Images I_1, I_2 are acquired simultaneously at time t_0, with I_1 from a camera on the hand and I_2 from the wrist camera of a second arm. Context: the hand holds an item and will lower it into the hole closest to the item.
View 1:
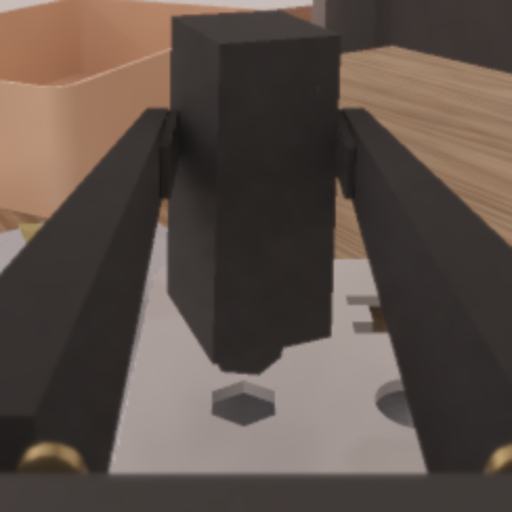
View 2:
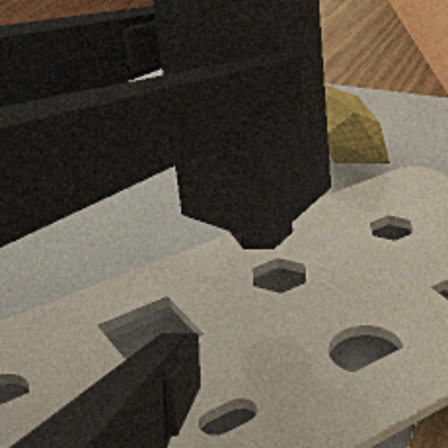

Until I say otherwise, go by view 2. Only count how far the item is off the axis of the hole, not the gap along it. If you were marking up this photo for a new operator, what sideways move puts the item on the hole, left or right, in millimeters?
Right, 4 mm
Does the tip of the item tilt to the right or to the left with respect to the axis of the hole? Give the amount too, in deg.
1° right
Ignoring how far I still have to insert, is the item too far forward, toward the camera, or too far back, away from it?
It's too far forward.
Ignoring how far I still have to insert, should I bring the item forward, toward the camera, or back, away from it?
I should bring it back.
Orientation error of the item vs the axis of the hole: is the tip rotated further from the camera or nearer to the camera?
Further
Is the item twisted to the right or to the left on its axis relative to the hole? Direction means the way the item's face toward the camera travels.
Right
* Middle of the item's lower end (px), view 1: [244, 354]
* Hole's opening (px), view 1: [243, 402]
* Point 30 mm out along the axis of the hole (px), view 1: [243, 298]
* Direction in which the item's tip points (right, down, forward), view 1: [-0.02, 0.96, 0.28]
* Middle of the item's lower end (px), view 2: [261, 233]
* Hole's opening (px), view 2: [279, 275]
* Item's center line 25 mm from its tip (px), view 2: [253, 160]
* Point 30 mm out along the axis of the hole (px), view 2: [273, 191]
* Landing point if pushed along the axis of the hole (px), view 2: [265, 281]
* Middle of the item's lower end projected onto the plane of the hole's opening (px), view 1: [244, 415]
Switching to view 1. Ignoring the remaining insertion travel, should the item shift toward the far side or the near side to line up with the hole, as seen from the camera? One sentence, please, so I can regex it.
It should shift toward the far side.
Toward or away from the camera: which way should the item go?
Away from the camera
